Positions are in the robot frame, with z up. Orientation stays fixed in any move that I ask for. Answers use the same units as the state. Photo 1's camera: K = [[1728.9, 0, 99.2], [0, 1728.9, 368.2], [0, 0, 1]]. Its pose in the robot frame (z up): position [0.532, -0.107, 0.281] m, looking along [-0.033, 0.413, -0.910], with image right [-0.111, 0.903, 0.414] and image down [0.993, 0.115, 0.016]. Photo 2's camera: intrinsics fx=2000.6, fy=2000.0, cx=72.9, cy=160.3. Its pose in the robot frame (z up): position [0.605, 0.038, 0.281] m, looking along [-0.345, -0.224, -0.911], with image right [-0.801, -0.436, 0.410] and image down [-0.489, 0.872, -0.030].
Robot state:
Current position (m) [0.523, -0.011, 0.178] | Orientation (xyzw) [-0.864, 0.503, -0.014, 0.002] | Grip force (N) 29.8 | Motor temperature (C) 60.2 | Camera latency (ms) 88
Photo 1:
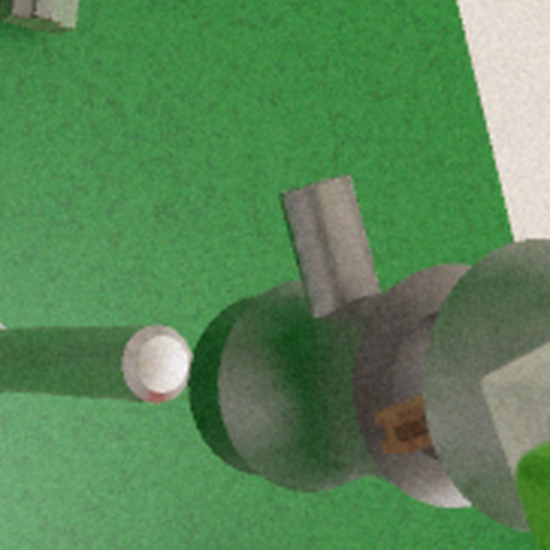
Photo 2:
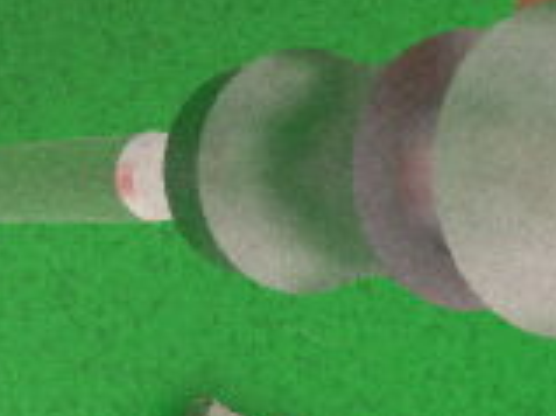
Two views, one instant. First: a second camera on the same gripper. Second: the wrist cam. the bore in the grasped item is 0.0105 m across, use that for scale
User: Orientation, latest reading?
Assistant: [-0.864, 0.503, -0.014, 0.002]

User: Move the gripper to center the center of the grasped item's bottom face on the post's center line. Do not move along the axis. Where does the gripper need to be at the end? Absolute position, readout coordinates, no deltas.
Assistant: [0.521, -0.012, 0.178]
